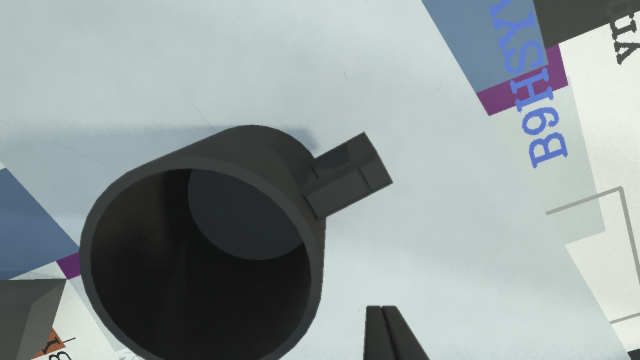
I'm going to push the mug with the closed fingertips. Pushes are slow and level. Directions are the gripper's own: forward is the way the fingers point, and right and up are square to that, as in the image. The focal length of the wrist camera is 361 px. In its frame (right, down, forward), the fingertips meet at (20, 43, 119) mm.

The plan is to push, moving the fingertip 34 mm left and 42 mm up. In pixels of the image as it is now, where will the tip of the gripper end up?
(272, 188)

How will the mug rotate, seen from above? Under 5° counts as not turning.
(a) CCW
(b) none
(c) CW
a
